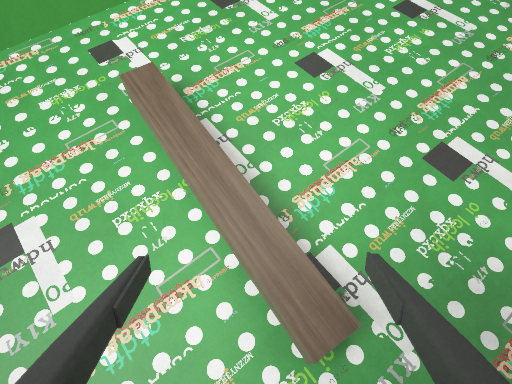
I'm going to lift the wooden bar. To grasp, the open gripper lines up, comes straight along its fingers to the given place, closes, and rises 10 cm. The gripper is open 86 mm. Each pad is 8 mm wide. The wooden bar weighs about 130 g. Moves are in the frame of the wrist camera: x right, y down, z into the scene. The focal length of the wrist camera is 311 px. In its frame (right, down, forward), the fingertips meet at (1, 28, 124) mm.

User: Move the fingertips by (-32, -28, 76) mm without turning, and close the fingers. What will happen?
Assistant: It slips out of the fingers as they lift.

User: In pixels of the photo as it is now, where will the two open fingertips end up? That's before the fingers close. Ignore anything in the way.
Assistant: (140, 193) and (274, 191)
